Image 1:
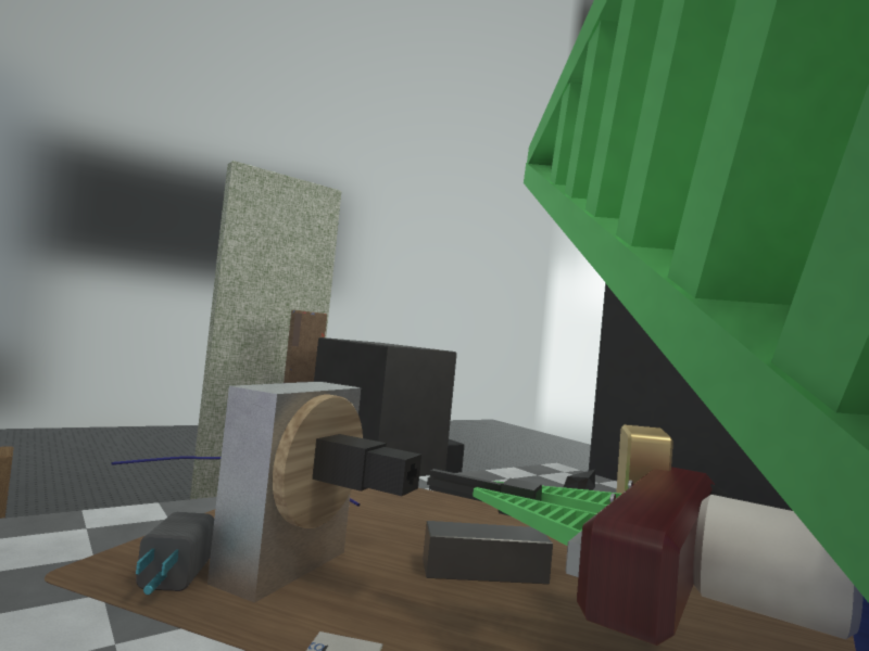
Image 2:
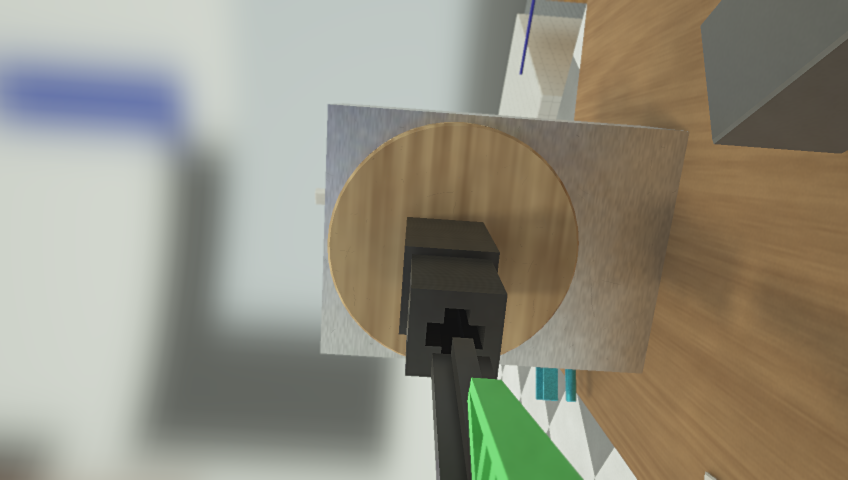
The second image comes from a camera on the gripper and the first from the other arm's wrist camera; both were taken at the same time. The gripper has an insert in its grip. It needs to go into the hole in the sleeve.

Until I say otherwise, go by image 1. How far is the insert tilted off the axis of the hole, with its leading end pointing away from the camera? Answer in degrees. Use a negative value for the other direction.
0
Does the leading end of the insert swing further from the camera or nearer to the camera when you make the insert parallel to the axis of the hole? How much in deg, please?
0°
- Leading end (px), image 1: (431, 479)
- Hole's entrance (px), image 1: (412, 474)
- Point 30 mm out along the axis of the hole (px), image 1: (460, 485)
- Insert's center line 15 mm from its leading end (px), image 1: (455, 484)
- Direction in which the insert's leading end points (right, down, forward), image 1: [-0.91, -0.07, 0.42]
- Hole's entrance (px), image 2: (455, 336)
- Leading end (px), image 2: (460, 364)
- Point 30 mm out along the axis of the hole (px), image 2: (468, 417)
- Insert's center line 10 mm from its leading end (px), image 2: (464, 391)
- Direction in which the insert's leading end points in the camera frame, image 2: [-0.01, -0.25, 0.97]
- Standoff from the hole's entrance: 12.3 mm
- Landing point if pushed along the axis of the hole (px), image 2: (455, 336)
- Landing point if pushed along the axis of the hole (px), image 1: (411, 474)
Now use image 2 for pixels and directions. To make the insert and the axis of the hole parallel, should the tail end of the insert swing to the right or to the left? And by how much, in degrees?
0°
